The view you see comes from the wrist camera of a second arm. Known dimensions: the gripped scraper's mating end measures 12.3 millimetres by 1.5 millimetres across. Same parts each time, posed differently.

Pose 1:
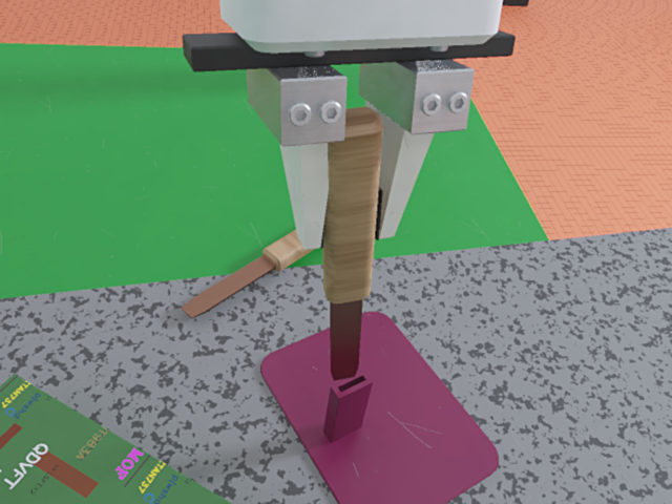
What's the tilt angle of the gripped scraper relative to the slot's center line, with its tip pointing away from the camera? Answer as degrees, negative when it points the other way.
4
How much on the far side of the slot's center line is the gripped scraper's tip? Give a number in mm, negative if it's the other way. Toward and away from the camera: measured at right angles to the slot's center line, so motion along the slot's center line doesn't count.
-2.2
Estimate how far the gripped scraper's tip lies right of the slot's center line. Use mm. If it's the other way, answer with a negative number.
-4.0
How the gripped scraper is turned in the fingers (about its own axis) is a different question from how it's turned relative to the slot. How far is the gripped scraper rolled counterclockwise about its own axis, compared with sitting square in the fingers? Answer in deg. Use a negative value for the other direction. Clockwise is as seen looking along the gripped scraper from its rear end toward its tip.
-6
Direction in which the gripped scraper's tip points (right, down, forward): [-0.01, 0.67, 0.75]

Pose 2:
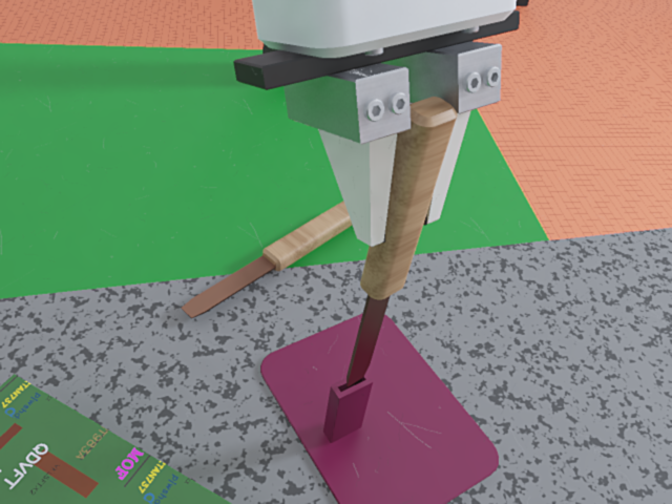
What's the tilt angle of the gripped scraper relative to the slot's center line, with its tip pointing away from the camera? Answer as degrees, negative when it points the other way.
-2
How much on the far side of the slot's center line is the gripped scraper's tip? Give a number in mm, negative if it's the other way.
-1.2
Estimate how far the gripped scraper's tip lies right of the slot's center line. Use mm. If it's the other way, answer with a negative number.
1.2
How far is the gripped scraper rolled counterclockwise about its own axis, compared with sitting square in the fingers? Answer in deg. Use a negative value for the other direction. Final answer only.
6
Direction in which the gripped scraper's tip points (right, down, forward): [-0.14, 0.72, 0.68]

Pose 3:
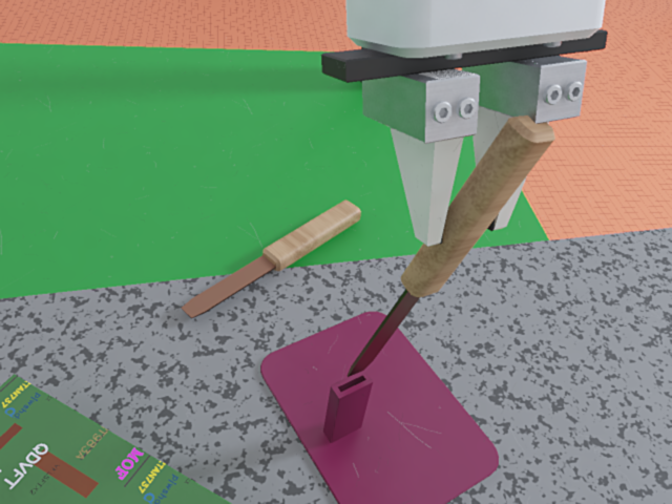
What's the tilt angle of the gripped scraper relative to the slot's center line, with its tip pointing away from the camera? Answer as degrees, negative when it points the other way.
-4
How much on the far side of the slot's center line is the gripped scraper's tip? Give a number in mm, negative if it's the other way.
2.1
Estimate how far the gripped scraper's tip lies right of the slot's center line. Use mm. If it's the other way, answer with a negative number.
0.4
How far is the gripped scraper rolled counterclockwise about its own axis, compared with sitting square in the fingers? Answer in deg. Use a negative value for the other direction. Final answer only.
11
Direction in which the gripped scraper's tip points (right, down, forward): [-0.37, 0.67, 0.65]

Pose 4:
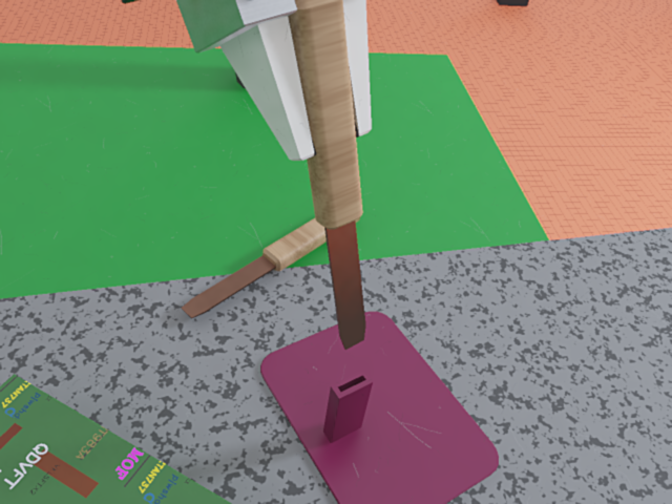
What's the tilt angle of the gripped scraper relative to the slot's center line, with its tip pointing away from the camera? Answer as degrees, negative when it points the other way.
-8
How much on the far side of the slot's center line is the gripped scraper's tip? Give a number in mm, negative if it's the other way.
0.4
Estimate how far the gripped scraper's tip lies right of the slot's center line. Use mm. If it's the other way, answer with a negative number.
-2.4
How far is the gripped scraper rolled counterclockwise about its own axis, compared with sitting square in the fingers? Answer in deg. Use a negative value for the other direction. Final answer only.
-5
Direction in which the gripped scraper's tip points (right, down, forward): [0.10, 0.82, 0.57]

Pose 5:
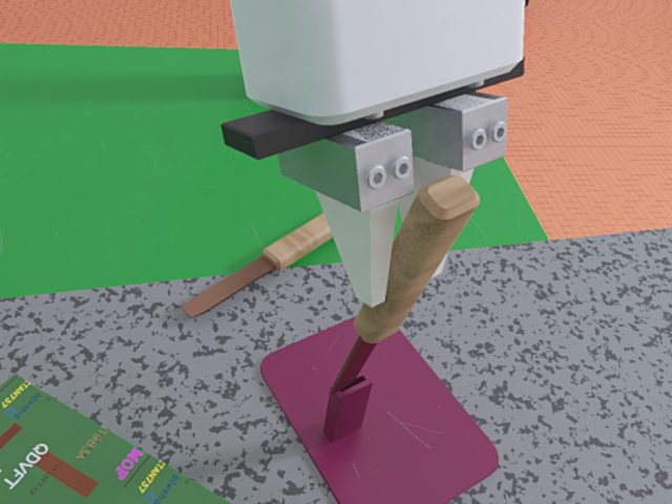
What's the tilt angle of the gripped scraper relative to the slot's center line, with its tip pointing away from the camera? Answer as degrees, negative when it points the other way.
9
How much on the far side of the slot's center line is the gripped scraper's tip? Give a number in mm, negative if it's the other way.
-5.1
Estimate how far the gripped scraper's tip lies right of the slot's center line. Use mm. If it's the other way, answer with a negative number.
-4.7
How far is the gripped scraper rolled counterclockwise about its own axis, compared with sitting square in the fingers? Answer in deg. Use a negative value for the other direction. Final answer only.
0
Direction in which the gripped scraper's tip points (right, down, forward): [-0.20, 0.55, 0.81]

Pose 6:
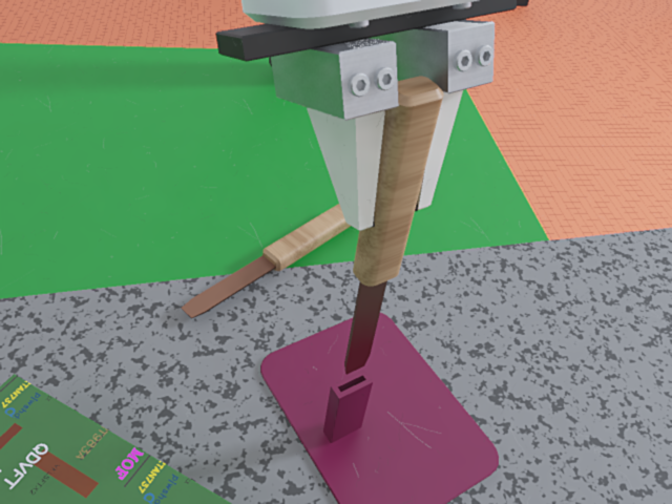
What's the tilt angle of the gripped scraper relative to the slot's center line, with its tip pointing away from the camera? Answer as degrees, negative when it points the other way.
0
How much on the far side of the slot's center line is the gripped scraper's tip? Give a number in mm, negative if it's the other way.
0.0
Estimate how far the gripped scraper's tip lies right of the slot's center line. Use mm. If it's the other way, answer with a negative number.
0.0
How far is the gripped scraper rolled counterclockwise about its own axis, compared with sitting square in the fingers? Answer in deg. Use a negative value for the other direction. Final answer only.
0
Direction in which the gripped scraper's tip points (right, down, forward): [-0.10, 0.70, 0.70]

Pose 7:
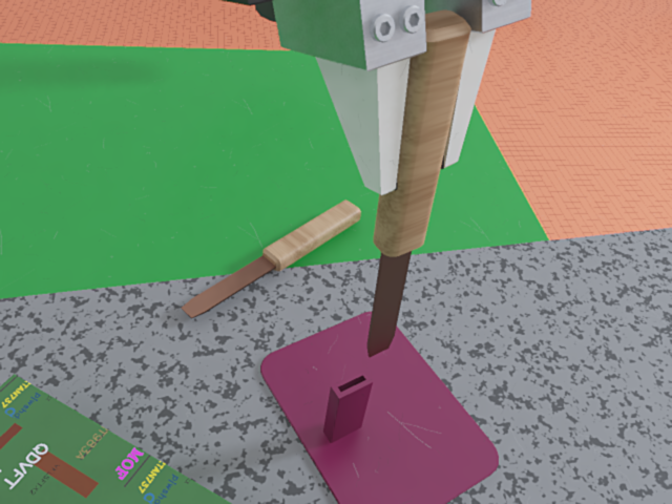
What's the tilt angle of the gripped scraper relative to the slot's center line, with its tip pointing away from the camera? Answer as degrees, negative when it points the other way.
1
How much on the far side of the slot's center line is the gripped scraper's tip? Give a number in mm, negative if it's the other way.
-4.3
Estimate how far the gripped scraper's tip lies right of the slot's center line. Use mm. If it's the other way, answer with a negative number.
8.0
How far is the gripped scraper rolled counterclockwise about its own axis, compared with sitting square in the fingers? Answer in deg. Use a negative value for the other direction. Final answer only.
-4
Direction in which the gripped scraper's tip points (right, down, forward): [-0.05, 0.70, 0.71]

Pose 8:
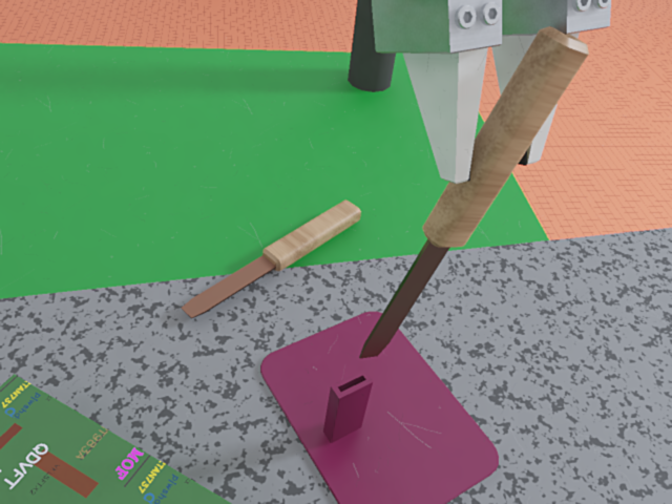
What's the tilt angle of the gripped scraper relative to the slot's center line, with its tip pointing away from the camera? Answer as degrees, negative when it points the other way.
-14
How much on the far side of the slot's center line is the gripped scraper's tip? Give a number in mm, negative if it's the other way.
-5.5
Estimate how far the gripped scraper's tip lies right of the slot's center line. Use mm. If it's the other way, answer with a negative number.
4.3
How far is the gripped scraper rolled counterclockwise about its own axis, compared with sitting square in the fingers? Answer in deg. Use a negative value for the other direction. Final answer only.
1
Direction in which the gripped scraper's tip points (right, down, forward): [-0.39, 0.76, 0.52]
